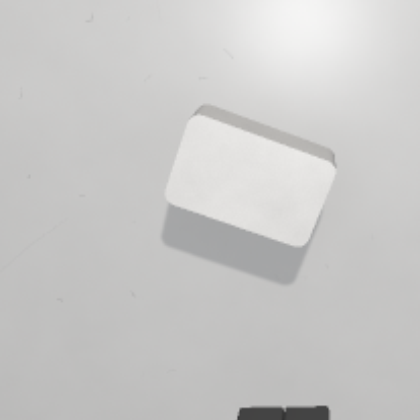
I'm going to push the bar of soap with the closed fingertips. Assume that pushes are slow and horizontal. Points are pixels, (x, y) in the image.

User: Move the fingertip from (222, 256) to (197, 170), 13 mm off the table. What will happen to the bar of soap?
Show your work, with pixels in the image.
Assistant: In the image, it goes mostly up.
The center of mass is at (252, 175).
The push's line passes left of the center of mass.
Pushing up, left of the center of mass, turns it clockwise.
Answer: It slides, and turns clockwise by about 30° (seen from above).
